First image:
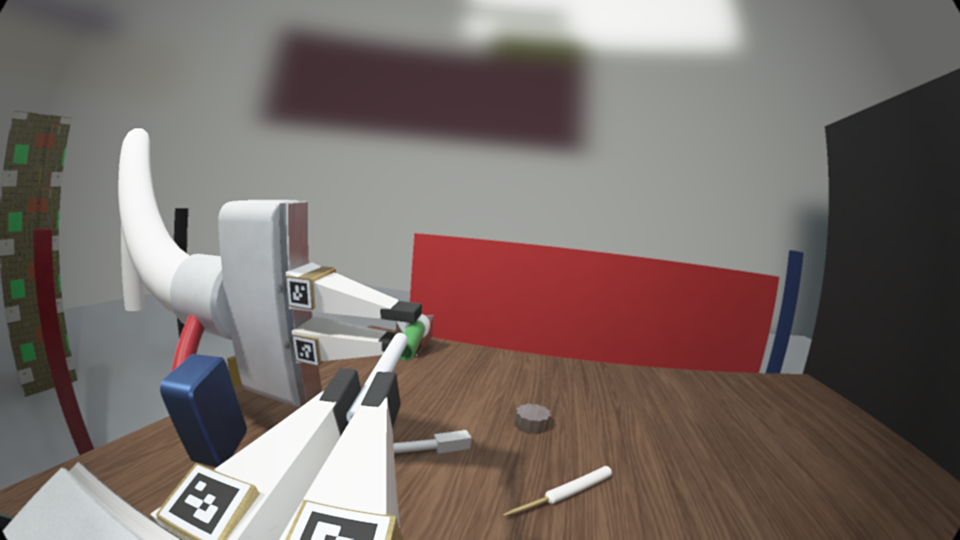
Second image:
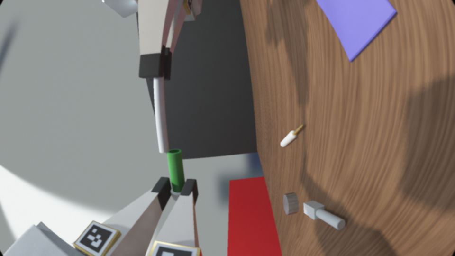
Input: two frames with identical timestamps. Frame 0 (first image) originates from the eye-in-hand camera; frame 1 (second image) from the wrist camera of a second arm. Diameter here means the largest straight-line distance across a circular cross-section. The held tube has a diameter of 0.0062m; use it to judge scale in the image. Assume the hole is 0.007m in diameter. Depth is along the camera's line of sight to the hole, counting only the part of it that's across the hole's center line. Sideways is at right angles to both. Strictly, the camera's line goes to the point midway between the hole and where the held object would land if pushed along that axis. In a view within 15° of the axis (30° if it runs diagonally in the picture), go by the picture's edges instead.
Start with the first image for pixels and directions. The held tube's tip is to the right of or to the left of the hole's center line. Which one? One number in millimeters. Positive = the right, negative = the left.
-4
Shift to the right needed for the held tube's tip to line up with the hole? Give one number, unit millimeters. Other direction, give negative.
4
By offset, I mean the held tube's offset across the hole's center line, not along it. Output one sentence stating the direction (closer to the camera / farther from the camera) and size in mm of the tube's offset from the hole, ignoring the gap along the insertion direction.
The tube is 5 mm closer to the camera.
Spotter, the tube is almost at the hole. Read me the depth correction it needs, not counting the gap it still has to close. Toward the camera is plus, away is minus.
-5 mm
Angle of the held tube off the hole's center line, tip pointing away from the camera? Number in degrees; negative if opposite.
1.8
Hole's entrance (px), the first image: [404, 352]
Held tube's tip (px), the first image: [401, 339]
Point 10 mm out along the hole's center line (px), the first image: [398, 362]
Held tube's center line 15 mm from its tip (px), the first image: [392, 354]
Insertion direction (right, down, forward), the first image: [0.03, -0.22, 0.97]
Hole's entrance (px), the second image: [174, 151]
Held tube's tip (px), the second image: [164, 151]
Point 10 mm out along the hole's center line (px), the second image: [172, 135]
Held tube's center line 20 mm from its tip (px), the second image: [160, 119]
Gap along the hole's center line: 0 mm
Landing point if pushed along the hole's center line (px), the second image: [164, 151]
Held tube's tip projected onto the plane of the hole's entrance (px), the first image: [401, 339]
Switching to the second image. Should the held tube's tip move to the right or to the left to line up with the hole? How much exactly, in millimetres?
Right, 6 mm
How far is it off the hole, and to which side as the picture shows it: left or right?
6 mm to the left
